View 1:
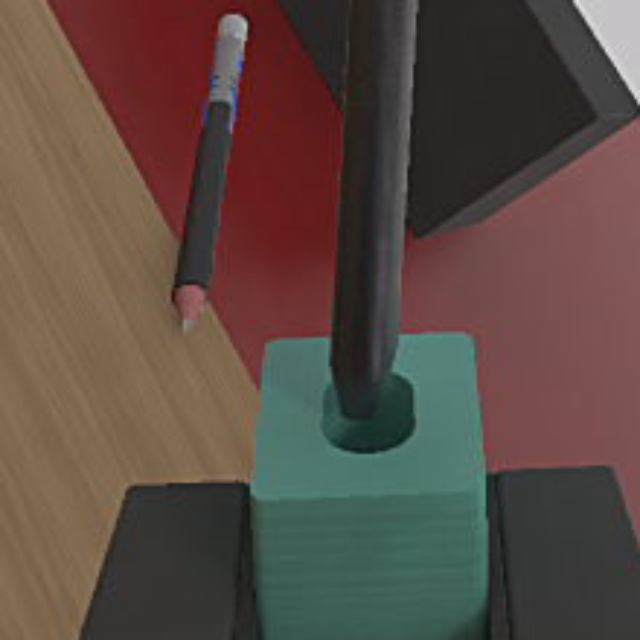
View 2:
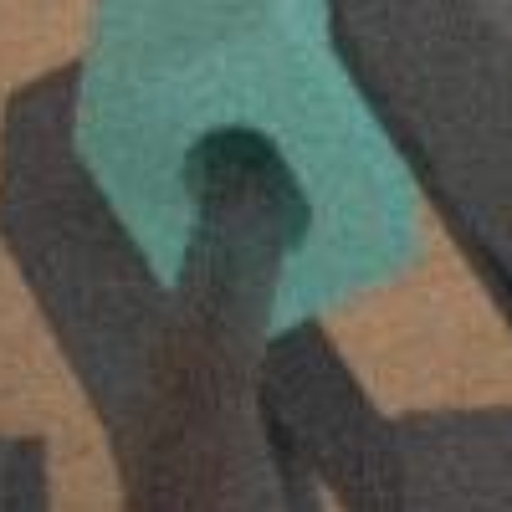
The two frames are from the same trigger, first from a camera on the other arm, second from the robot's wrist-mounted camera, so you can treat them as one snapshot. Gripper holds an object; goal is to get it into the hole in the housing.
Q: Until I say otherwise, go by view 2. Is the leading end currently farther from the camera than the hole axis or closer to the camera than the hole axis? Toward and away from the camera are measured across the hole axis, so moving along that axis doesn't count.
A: Farther

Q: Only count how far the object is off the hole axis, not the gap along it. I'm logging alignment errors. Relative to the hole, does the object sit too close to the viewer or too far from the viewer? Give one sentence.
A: It sits too far from the viewer.

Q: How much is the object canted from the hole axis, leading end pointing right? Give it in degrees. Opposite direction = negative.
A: +3

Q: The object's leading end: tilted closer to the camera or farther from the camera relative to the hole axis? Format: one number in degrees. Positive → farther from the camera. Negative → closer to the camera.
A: +14

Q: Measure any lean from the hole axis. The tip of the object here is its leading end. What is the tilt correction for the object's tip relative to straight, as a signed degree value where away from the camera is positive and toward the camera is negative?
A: -14°

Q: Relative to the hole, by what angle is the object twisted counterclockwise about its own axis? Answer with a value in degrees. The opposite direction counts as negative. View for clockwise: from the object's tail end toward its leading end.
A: -12

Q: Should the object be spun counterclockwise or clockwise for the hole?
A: Counterclockwise
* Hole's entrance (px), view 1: (368, 410)
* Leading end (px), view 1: (360, 409)
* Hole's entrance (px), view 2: (247, 193)
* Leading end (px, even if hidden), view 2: (246, 214)
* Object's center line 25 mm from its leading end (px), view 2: (220, 314)
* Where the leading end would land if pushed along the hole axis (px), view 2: (247, 208)
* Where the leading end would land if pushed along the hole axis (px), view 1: (361, 418)

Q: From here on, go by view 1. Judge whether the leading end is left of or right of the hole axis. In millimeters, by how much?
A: 0.6 mm left
